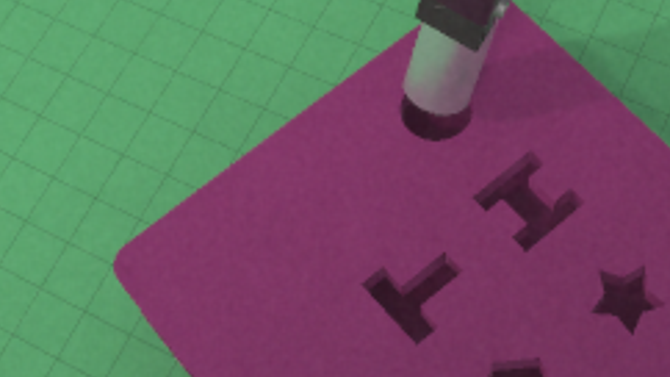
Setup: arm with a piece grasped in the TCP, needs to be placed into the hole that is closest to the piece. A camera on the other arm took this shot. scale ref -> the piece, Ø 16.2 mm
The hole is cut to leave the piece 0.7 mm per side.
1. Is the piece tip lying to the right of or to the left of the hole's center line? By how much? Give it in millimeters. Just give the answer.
left, 0.4 mm
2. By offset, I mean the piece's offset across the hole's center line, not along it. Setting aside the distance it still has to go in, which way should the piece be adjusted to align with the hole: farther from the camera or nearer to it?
Nearer
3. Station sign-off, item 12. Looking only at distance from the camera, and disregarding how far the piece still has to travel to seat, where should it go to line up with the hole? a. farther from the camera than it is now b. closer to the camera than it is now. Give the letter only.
b
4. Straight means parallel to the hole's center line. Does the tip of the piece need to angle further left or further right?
Further right
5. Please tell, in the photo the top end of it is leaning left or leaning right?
right
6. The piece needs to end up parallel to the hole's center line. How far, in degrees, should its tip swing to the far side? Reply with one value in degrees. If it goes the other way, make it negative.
20
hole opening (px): (436, 108)
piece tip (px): (434, 97)
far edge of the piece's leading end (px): (429, 80)
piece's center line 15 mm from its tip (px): (451, 48)
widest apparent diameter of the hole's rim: 73 px
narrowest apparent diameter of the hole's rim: 64 px
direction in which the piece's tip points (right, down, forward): [-0.29, 0.76, 0.58]
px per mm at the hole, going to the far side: 3.7
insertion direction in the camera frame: [-0.01, 0.51, 0.86]
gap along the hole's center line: 3.0 mm
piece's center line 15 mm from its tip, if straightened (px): (431, 64)
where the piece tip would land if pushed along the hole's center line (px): (434, 103)
